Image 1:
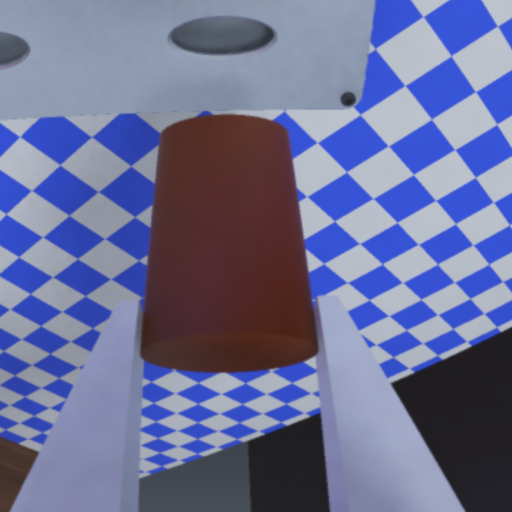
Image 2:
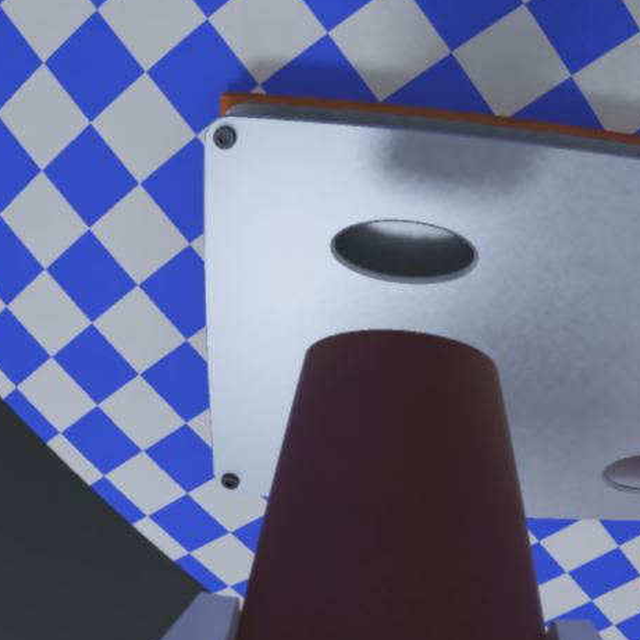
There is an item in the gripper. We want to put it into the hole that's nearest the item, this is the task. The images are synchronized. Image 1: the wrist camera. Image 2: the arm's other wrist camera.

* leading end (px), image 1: (224,136)
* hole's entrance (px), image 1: (222,38)
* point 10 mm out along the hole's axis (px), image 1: (222,52)
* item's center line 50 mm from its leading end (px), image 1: (227,281)
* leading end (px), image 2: (401,366)
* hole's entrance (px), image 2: (404,252)
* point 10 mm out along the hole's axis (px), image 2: (404,268)
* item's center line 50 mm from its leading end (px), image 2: (395,576)
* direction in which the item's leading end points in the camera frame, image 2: [0.01, -0.41, 0.91]
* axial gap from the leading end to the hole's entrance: 54.6 mm
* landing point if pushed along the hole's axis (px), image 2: (404,252)
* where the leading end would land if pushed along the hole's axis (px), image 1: (222,38)

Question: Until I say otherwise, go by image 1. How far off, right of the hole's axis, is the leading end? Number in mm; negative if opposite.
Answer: 0.0

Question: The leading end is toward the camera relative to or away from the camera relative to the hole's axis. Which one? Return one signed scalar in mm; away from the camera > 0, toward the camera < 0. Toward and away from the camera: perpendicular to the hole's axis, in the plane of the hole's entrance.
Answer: 0.0

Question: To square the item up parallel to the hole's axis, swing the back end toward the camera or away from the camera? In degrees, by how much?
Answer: 0°

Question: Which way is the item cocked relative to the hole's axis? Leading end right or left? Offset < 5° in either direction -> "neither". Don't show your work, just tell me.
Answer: neither
